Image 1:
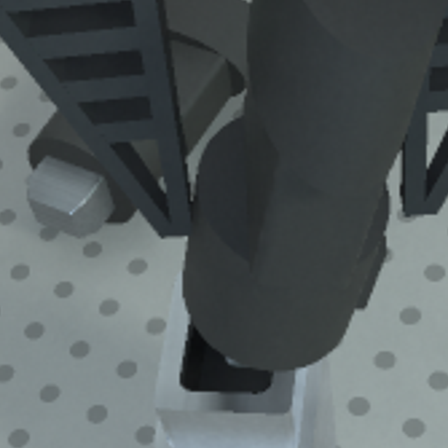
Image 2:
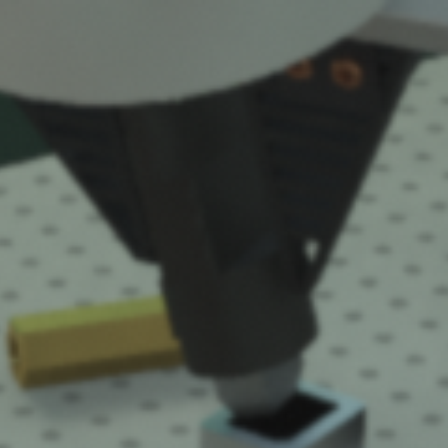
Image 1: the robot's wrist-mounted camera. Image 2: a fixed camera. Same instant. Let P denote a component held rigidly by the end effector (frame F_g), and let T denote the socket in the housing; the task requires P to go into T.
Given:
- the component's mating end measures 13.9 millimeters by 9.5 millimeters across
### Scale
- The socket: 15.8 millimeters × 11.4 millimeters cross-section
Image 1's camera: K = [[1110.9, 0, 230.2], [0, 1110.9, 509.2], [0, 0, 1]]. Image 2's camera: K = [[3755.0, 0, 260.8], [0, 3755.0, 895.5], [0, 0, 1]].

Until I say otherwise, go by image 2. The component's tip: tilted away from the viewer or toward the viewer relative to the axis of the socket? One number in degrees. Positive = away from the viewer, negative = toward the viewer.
-6.2

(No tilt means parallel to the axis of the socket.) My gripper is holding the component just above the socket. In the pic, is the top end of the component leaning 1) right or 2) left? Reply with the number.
2

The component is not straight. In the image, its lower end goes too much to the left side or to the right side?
right

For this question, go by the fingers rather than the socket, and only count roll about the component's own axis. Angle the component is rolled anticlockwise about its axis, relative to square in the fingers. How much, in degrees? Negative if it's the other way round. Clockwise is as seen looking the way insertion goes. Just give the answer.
0.1

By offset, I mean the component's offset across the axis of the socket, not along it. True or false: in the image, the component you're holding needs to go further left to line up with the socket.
False

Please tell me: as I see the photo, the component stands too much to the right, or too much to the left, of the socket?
Too much to the left

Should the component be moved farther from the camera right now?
No

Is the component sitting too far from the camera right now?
Yes

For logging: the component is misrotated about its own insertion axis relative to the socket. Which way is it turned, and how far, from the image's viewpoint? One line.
counterclockwise 8.9 degrees

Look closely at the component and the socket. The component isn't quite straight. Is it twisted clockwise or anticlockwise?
anticlockwise
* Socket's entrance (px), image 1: [231, 338]
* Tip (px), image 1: [256, 335]
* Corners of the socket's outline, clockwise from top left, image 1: [198, 289], [280, 291], [267, 390], [181, 387]
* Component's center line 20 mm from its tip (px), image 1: [282, 234]
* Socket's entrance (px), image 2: [283, 414]
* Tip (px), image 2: [266, 401]
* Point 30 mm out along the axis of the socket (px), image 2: [285, 245]
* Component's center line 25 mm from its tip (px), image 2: [230, 258]
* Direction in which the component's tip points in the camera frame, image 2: [0.23, 0.85, 0.48]
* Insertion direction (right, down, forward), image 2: [-0.01, 0.81, 0.59]
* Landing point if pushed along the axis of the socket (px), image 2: [266, 407]
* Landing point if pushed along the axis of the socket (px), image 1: [257, 340]
